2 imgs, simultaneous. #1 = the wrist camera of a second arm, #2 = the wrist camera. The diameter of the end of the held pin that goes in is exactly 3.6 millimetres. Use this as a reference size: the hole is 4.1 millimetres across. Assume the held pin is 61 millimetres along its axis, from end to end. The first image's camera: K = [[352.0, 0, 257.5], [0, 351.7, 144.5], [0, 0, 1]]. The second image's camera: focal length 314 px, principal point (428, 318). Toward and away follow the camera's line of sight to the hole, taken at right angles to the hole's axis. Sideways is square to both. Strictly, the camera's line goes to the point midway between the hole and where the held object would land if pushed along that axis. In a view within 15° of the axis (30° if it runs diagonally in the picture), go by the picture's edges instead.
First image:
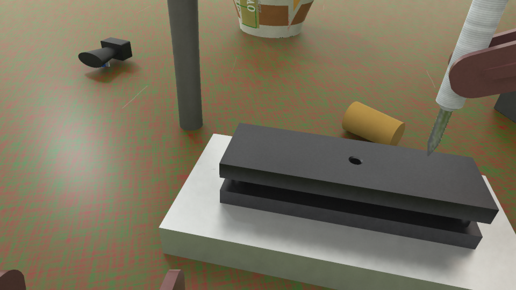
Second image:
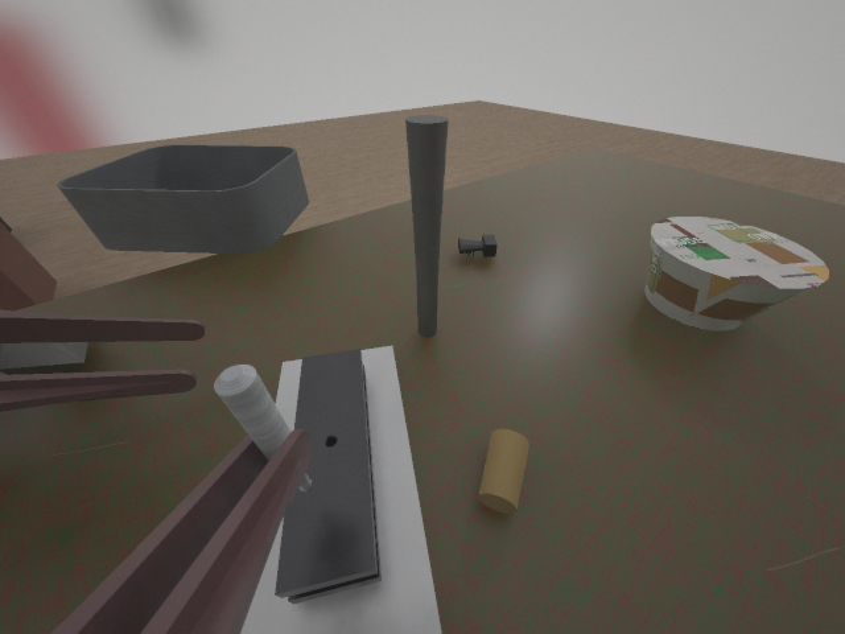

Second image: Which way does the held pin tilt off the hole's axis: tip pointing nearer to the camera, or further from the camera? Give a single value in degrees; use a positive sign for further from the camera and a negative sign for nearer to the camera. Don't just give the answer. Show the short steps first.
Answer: Tip at (310, 491)
50 mm back along its center line: (252, 404)
If it were straight, that would be at (252, 404)
The difference has a component of 0.0 px further from the camera
At about 3.43 px/mm, that's 0.0 / 3.43 = 0.0 mm
Its rear end leans asin(0.0 / 50) = 0° that way
So: 0

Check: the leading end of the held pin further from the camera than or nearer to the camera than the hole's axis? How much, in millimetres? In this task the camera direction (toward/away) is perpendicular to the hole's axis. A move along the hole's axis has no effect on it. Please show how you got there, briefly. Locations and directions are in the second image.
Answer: The second image: tip at (310, 491), hole at (330, 440)
The first image: tip at (427, 155), hole at (355, 160)
Let g be the gap along the axis, d the offset away from the second image's camera, and s the offset to the right in the second image
s ≈ -13.2 mm
In the second image it looks -11.3 mm out along the axis: 0.52 g + 0.85 d + 0.08 s = -11.3
In the first image it looks 7.3 mm out along the axis: 0.82 g - 0.33 d + 0.46 s = 7.3
Solving: g = 9.2 mm, d = -17.7 mm
So: Nearer, 17.7 mm

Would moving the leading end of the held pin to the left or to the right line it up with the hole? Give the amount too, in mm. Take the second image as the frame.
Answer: Right, 13.2 mm
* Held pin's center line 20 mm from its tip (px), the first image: (449, 102)
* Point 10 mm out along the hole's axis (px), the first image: (361, 137)
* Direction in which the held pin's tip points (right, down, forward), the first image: [-0.05, 0.82, 0.57]
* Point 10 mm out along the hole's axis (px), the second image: (325, 427)
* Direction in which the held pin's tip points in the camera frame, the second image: [0.00, 0.74, 0.67]
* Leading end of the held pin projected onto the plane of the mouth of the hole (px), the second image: (317, 502)
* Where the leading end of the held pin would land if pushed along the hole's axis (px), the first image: (419, 177)

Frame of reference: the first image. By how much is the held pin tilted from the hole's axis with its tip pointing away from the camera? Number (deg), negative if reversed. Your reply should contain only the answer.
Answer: 0
